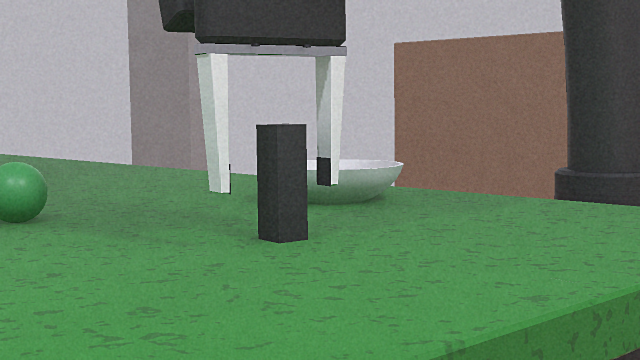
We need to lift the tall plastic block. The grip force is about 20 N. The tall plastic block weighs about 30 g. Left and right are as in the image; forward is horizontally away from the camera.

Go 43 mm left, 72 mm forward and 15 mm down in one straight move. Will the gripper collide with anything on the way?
No
